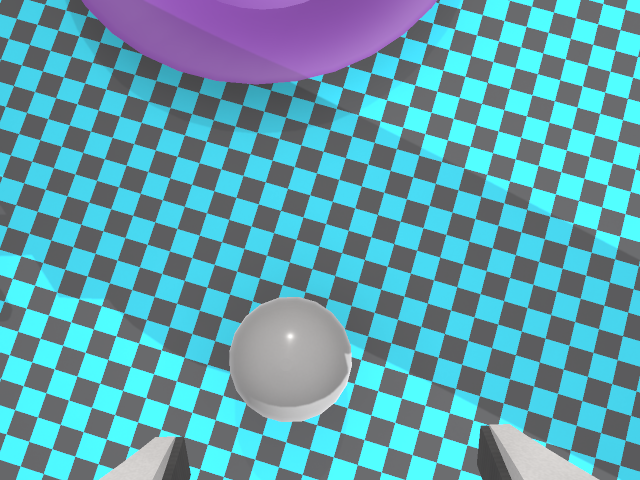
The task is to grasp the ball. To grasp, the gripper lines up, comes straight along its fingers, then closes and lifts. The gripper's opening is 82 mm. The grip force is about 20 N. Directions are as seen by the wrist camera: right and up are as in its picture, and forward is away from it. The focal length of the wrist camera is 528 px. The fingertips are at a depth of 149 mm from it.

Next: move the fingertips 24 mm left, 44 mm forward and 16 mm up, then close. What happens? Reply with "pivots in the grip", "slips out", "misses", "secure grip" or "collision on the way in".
secure grip

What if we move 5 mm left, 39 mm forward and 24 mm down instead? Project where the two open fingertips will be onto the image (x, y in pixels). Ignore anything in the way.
[200, 479] and [431, 471]

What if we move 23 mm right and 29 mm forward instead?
[278, 420] and [522, 411]

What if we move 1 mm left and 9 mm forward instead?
[190, 443] and [465, 433]

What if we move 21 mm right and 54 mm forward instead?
[276, 397] and [489, 389]

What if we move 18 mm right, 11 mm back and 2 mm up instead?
[245, 464] and [558, 453]
